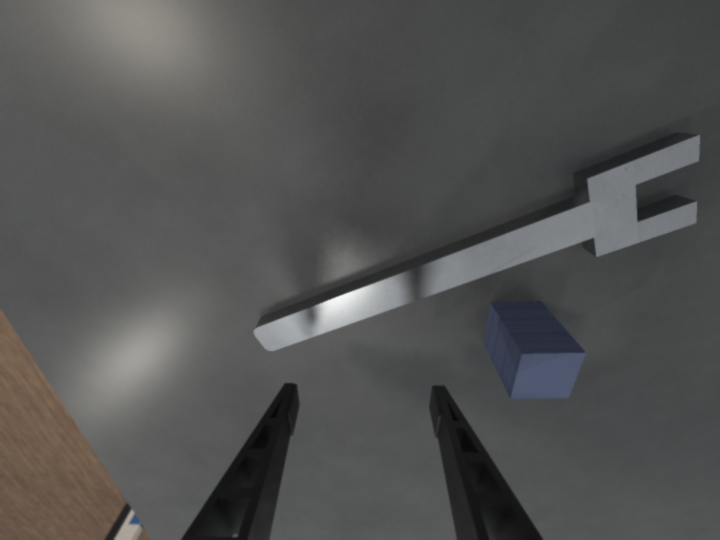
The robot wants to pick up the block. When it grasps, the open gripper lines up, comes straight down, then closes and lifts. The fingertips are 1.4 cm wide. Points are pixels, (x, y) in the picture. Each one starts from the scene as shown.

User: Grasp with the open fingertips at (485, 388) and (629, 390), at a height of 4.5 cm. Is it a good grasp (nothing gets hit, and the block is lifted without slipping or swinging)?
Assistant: No

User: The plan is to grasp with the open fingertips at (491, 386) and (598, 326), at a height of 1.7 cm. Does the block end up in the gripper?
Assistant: No.

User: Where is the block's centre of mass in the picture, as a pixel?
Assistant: (526, 346)

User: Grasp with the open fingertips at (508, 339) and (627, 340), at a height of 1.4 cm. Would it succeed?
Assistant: No.

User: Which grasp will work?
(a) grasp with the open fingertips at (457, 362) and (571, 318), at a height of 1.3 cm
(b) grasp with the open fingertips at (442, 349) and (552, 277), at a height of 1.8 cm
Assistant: (a)

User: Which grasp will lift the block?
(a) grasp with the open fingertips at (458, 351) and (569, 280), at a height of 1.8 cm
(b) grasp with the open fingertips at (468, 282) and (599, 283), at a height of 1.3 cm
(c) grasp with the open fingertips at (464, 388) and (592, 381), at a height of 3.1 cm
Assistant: (c)
